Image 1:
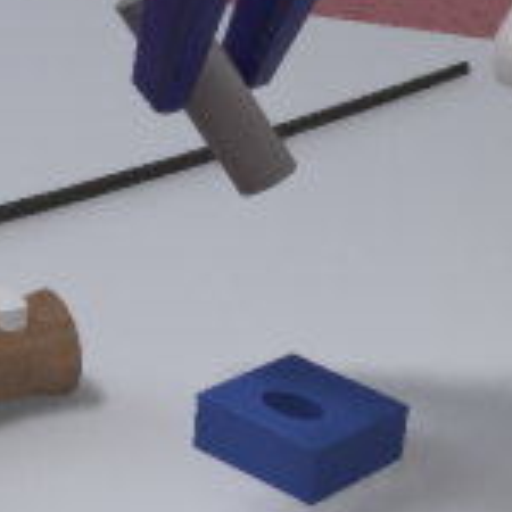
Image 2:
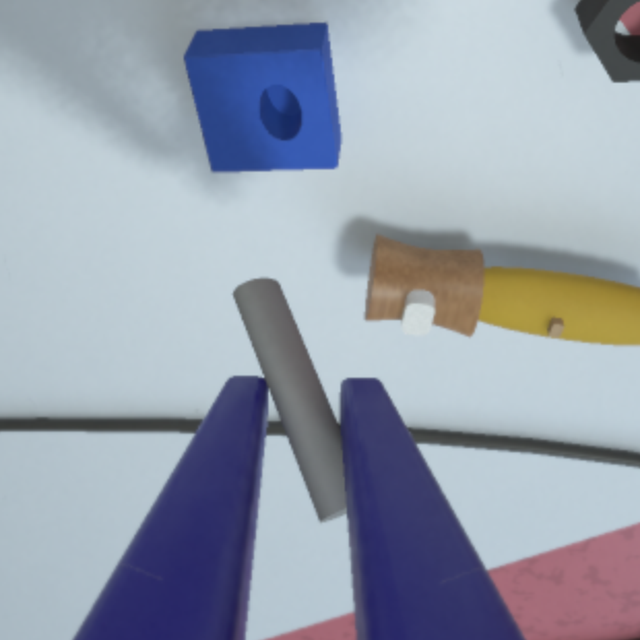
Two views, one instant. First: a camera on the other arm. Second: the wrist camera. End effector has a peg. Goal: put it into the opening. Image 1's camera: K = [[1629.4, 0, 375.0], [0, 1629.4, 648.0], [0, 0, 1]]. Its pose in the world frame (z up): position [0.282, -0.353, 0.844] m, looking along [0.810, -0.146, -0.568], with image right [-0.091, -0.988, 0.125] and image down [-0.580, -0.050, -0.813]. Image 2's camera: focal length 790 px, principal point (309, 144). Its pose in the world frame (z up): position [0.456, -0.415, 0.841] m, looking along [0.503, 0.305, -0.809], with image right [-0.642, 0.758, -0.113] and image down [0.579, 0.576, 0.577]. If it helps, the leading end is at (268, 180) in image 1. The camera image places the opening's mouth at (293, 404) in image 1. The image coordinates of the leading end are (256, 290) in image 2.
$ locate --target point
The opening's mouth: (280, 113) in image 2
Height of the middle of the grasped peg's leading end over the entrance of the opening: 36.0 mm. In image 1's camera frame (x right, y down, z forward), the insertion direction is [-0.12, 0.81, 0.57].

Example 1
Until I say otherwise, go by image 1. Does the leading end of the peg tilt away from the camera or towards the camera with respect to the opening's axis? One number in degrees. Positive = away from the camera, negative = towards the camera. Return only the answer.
5
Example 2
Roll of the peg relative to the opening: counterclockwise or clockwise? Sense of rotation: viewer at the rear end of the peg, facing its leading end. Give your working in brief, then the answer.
Across its leading end, its midline runs from (241, 191) to (296, 168)
Matched to the opening, that would run from (246, 184) to (291, 175)
So it's rolled about 19° counterclockwise
Answer: counterclockwise
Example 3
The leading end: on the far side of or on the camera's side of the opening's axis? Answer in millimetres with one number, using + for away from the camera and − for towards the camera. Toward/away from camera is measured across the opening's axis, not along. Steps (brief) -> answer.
Image 1: leading end at (268, 180), opening at (293, 404)
Image 2: leading end at (256, 290), opening at (280, 113)
Let g be the gap along the axis, d the offset away from image 1's camera, and s the offset to the right in image 1
s ≈ -7.6 mm
In image 1 it looks 34.7 mm out along the axis: 0.89 g + 0.45 d + 0.01 s = 34.7
In image 2 it looks 3.5 mm across the axis (right is positive): -0.52 d - 0.85 s = 3.5
Solving: g = 36.2 mm, d = 5.7 mm
Answer: 5.7
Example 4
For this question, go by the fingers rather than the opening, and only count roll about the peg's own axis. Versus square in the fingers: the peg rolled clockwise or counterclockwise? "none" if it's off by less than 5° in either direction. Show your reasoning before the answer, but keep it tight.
Across its leading end, its midline runs from (241, 191) to (296, 168)
Square in the fingers, that would run from (247, 183) to (290, 176)
So it's rolled about 23° counterclockwise
Answer: counterclockwise
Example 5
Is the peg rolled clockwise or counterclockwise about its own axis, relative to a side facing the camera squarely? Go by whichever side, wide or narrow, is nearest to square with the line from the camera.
clockwise
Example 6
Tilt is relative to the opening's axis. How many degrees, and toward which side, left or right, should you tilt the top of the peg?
37 degrees, right
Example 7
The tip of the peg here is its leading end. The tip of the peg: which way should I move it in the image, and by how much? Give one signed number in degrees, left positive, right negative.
37°
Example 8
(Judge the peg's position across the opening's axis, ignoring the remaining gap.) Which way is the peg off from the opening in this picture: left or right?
left
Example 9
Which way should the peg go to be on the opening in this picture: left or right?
right
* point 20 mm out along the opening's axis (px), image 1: (305, 293)
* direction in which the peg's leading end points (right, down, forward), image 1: [0.50, 0.66, 0.55]
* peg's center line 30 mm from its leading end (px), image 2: (333, 481)
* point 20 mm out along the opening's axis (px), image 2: (262, 179)
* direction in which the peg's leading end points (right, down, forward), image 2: [-0.39, -0.80, 0.46]
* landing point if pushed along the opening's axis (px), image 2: (288, 154)
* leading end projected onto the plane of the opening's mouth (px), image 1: (250, 384)
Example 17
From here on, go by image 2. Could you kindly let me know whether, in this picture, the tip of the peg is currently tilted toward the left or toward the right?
The tip is tilted toward the left.
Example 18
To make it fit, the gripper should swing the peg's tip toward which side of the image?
Right
